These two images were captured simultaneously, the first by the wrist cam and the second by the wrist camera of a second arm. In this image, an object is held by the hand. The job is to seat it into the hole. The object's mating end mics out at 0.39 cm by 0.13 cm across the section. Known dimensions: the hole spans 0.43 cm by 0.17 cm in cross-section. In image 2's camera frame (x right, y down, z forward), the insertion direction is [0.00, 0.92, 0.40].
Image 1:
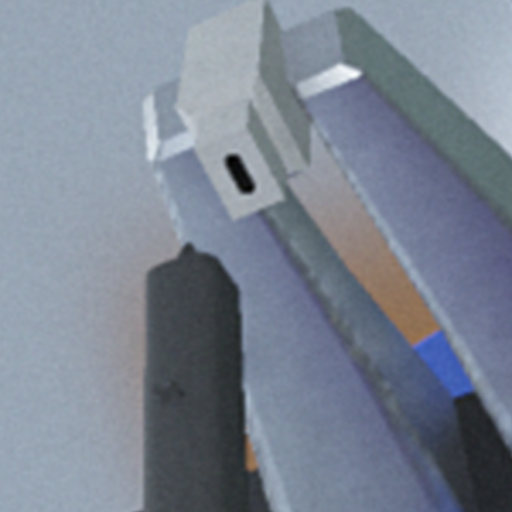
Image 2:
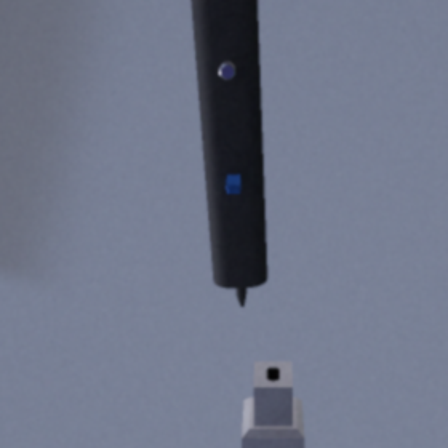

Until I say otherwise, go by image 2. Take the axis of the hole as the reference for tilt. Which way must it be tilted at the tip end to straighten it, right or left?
left

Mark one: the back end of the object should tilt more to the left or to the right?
right

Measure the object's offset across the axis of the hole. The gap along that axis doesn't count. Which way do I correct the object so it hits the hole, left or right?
right

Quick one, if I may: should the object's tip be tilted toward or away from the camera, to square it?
Toward
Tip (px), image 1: (192, 248)
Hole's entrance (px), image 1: (239, 174)
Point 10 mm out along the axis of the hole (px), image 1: (233, 232)
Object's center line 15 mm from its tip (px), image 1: (194, 382)
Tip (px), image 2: (242, 303)
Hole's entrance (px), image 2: (273, 373)
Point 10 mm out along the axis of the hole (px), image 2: (273, 301)
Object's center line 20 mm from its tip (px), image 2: (233, 154)
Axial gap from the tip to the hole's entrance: 10 mm
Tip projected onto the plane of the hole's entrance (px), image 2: (243, 374)
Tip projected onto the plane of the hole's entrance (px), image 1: (199, 191)

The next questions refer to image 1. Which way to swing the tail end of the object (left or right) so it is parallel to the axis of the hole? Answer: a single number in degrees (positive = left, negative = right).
6

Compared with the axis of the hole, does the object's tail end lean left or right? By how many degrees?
6° right
